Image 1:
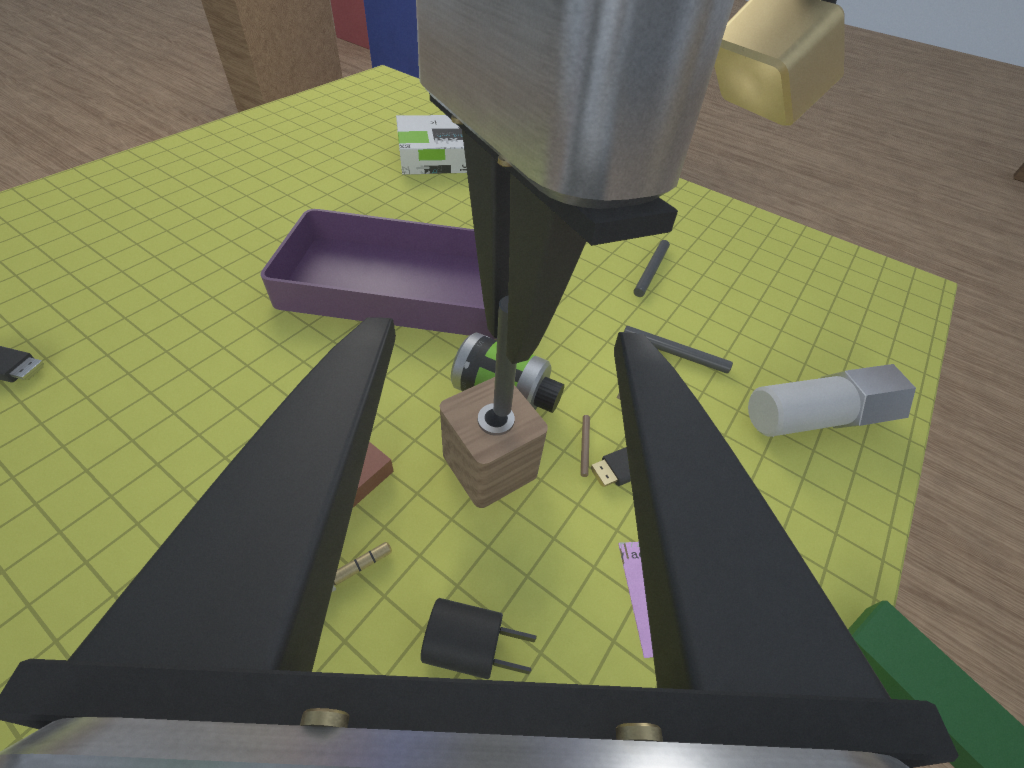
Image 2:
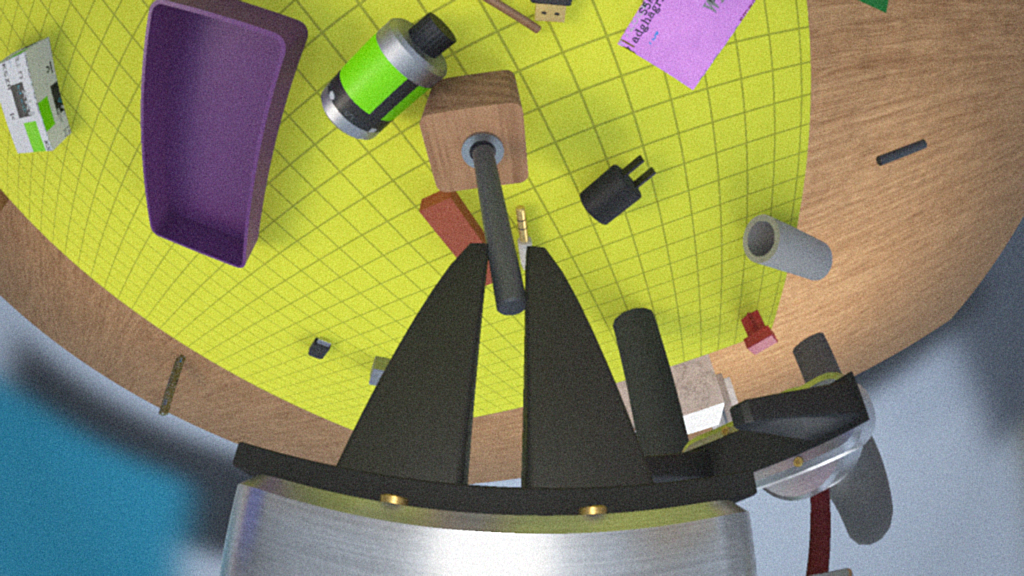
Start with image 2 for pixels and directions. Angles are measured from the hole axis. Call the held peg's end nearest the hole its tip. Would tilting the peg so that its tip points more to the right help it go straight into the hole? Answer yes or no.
yes

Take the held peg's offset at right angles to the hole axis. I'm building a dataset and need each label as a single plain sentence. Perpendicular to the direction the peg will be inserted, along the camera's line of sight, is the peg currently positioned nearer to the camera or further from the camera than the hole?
It is positioned nearer to the camera.

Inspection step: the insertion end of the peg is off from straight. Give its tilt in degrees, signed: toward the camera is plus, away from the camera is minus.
3°

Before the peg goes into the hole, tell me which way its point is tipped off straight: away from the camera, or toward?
Toward

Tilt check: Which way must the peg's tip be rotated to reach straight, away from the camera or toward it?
The tip must be rotated 3° away from the camera.
